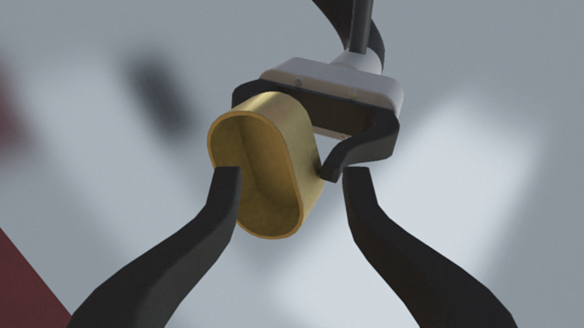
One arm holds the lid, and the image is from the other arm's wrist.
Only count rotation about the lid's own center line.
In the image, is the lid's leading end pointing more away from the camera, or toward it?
Toward

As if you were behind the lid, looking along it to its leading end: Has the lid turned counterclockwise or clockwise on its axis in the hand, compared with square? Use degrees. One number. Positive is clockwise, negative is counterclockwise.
+24.0

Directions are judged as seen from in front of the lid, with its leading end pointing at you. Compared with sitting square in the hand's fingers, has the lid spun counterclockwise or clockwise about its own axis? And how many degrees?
Counterclockwise, 24.0°

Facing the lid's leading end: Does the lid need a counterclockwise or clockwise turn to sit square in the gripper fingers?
Clockwise

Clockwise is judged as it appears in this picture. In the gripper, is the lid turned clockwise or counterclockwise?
Counterclockwise
